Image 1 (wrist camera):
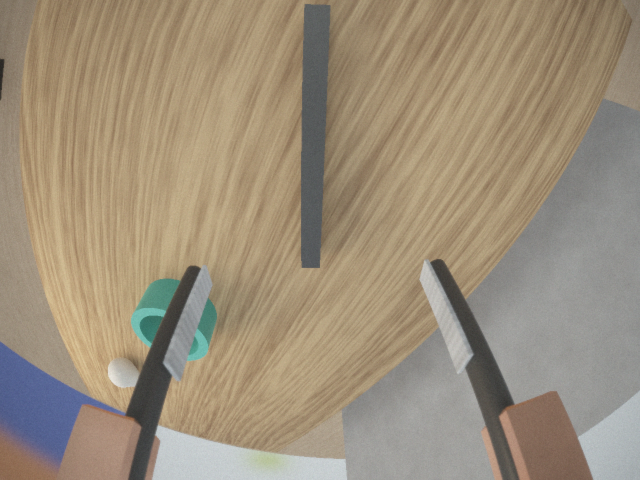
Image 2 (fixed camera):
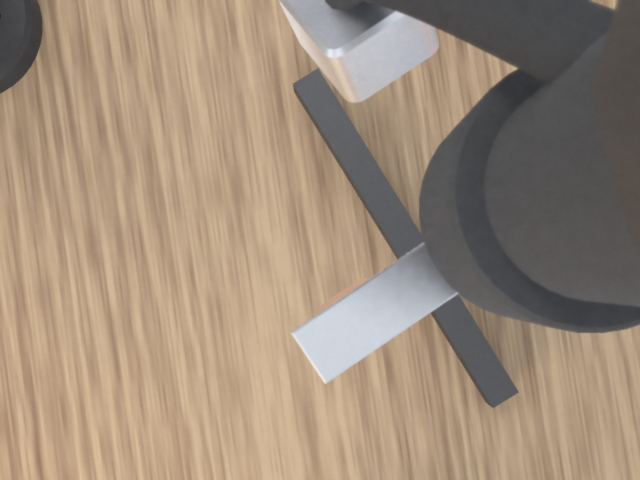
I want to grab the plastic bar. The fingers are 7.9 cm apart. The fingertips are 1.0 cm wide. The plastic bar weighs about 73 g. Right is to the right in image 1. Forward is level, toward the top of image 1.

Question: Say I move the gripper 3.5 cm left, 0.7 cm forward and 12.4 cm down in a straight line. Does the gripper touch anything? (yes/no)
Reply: no
